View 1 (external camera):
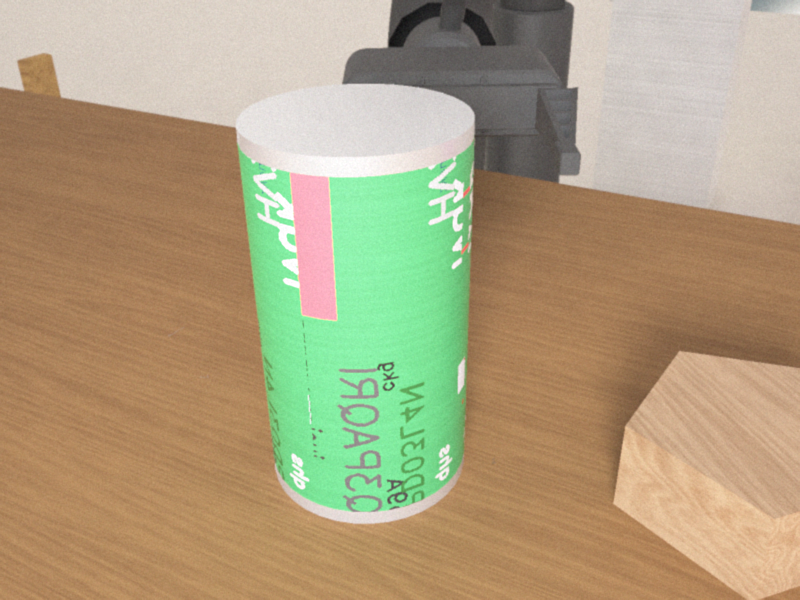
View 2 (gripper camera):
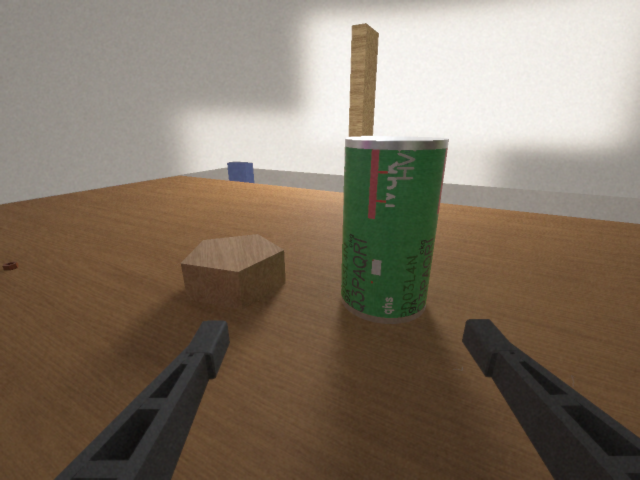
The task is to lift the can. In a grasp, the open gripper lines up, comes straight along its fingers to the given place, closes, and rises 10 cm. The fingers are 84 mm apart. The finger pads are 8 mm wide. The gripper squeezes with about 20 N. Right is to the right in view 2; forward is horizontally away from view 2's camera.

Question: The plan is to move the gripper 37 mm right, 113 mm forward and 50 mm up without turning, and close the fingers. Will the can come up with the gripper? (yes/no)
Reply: yes

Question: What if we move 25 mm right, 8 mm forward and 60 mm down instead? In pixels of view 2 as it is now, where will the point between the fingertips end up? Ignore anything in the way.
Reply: (396, 429)

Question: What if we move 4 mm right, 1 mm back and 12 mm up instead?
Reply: (360, 305)

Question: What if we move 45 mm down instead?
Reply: (343, 421)

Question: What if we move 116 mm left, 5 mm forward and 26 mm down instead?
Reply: (56, 378)

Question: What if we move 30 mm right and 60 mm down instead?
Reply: (413, 447)

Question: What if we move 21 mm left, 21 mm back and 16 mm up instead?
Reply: (279, 331)

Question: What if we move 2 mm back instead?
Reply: (346, 334)

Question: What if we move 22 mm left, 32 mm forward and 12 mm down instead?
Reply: (293, 310)
